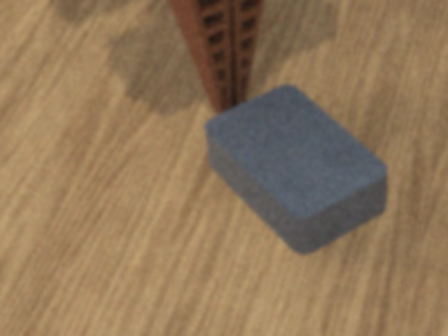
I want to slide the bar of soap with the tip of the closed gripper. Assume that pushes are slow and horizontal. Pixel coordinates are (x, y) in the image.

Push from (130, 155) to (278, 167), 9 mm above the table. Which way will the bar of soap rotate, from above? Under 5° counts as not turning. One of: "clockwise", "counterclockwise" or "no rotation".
clockwise
